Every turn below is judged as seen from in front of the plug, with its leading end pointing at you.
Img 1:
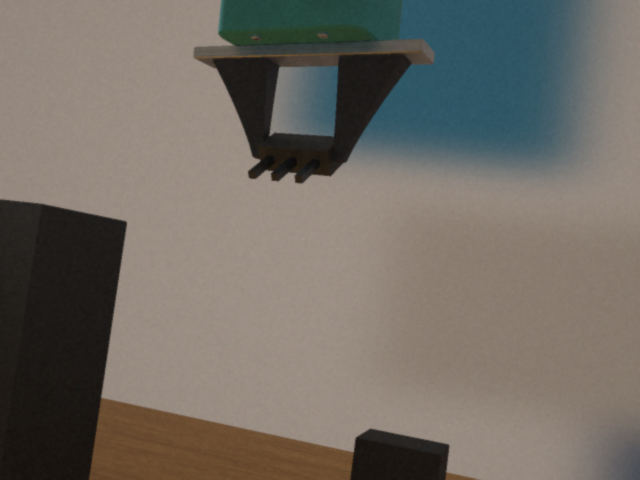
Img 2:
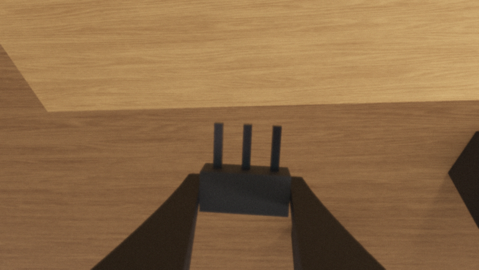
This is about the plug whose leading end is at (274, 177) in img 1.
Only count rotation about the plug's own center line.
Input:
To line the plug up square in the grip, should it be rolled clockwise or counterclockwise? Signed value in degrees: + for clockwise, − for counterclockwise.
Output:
-2
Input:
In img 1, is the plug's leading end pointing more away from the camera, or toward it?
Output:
Toward
